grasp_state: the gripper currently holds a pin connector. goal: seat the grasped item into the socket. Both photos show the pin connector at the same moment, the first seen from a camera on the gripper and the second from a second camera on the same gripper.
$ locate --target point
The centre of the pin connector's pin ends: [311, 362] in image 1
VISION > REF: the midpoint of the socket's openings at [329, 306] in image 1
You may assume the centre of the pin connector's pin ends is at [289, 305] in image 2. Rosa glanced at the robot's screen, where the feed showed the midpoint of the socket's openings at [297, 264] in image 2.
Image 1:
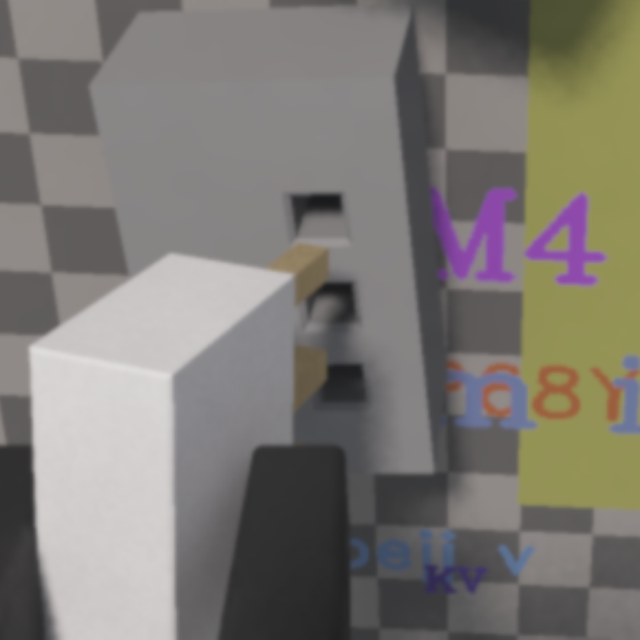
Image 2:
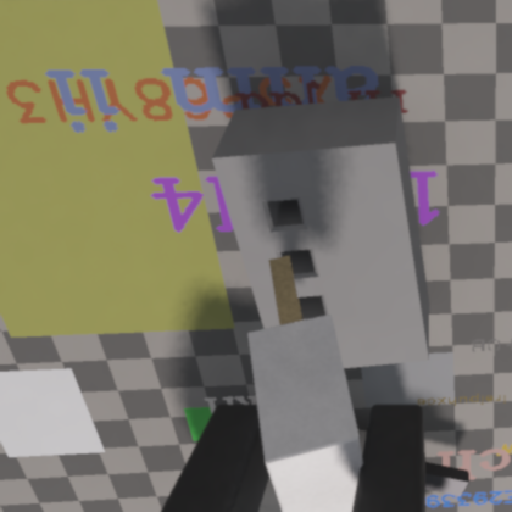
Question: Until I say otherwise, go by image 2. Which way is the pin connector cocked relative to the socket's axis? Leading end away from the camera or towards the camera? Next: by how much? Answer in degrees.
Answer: towards, 8°
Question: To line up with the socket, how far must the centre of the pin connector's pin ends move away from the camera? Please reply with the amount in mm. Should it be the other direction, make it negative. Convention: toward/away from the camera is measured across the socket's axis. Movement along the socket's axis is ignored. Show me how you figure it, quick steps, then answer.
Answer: Image 2: leading end at [289, 305], socket at [297, 264]
Image 1: leading end at [311, 362], socket at [329, 306]
Let g be the gap along the axis, d the offset away from image 2's camera, and s the offset to the right in image 2
s ≈ 0.4 mm
In image 2 it looks 7.9 mm out along the axis: 0.62 g + 0.79 d = 7.9
In image 1 it looks 6.4 mm out along the axis: 0.6 g - 0.8 d - 0.04 s = 6.4
Solving: g = 11.7 mm, d = 0.8 mm
Answer: -0.8
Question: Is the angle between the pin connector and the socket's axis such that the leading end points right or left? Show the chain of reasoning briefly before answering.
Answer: Leading end at [289, 305]
30 mm back along its center line: [315, 443]
If it were straight, that would be at [261, 427]
The difference has a component of 57.1 px right
At about 6.31 px/mm, that's 57.1 / 6.31 = 9.0 mm
Its back end leans asin(9.0 / 30) = 17° that way, so its leading end points left
Answer: left
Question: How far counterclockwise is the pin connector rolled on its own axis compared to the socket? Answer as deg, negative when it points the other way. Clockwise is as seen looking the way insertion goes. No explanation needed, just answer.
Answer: -4
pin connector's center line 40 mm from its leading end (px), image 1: [112, 554]
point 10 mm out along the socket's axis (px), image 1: [315, 359]
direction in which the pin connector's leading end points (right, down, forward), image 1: [0.29, -0.24, 0.93]
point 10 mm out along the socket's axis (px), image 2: [290, 295]
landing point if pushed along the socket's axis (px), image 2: [298, 267]
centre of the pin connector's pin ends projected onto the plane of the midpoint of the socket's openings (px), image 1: [328, 300]
